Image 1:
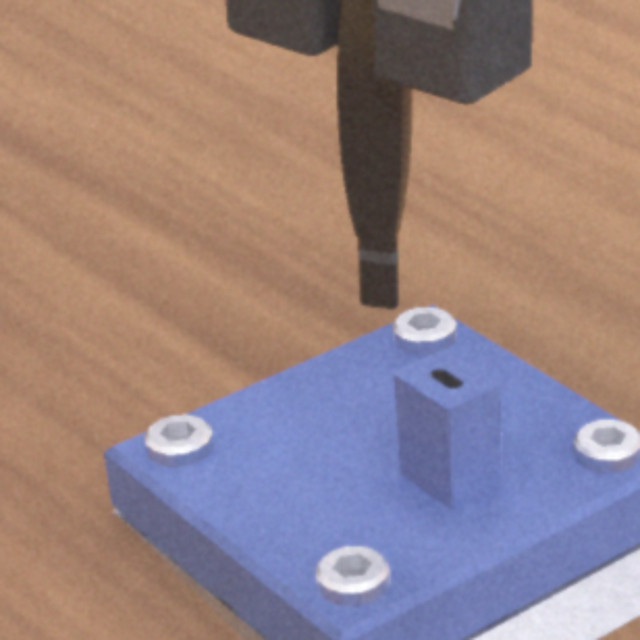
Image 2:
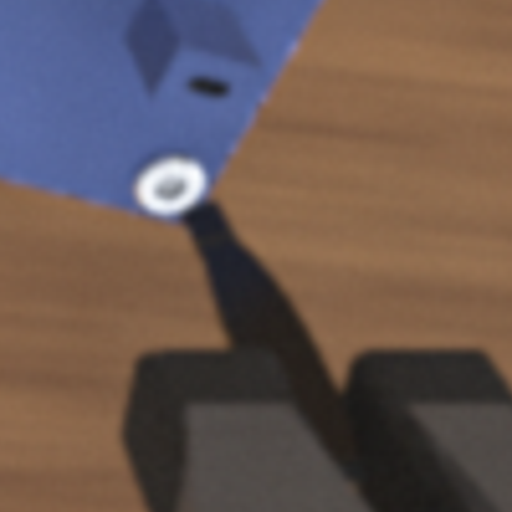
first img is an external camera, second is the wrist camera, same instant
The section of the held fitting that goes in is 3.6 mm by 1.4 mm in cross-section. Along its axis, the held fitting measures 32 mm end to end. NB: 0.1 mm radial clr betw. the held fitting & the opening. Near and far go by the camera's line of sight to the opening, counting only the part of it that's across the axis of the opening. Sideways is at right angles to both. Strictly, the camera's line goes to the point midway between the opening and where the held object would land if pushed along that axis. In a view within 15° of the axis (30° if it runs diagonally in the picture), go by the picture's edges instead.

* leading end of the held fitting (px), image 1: (379, 304)
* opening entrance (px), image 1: (446, 378)
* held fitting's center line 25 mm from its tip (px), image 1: (373, 40)
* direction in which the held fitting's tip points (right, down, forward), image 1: [0.00, 0.83, 0.56]
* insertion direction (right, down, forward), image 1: [0.04, 0.83, 0.56]
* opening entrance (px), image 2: (209, 87)
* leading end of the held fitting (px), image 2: (199, 209)
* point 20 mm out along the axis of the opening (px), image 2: (276, 222)
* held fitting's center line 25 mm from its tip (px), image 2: (302, 407)
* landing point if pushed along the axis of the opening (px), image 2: (169, 142)
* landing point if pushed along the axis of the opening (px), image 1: (386, 401)

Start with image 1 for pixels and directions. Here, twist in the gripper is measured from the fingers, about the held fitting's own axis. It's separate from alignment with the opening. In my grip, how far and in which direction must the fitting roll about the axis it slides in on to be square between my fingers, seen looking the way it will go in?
21° clockwise

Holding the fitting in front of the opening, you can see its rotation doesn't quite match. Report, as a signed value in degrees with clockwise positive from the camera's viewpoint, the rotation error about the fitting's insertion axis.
-37 degrees

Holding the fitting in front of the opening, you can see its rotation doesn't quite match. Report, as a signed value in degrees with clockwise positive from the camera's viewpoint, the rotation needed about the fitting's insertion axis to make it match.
+37 degrees

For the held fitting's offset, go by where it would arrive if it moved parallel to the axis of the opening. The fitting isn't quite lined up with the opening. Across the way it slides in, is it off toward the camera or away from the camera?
toward

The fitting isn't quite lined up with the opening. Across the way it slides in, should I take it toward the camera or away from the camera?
away

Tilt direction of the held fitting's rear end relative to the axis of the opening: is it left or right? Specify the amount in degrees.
right, 2°

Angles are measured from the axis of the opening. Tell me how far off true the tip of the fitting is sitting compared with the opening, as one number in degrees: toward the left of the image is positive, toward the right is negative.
2°
